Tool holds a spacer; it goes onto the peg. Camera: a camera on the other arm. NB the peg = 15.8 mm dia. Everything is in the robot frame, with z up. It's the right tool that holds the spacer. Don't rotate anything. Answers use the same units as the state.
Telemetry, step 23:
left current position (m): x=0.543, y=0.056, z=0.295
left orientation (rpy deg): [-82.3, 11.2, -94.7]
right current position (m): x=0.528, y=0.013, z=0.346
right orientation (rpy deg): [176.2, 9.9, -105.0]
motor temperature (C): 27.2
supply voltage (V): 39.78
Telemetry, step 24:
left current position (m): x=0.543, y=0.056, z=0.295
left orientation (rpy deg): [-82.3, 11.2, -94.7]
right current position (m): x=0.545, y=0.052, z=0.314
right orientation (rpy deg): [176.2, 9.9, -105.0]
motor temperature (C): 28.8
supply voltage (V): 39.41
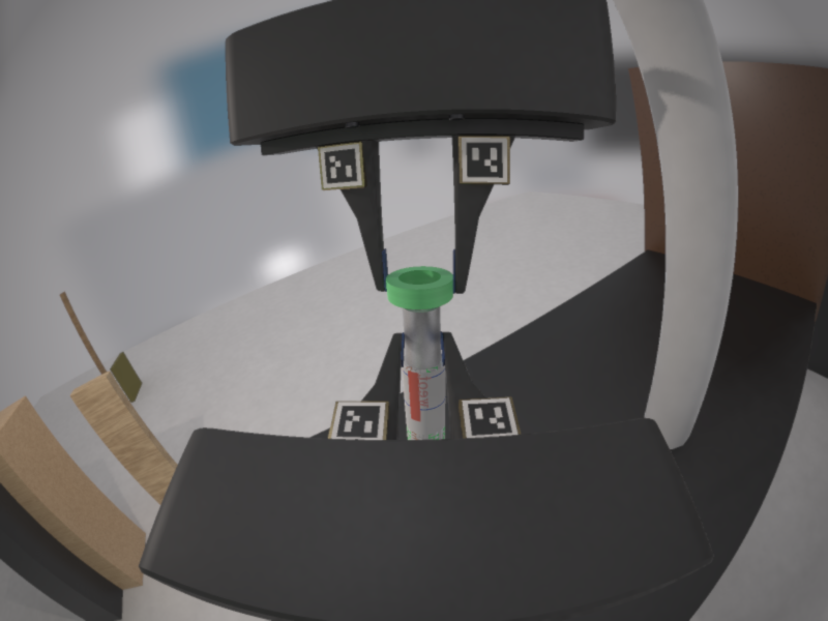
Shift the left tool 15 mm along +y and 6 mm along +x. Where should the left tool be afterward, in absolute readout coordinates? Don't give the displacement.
x=0.549, y=0.071, z=0.295
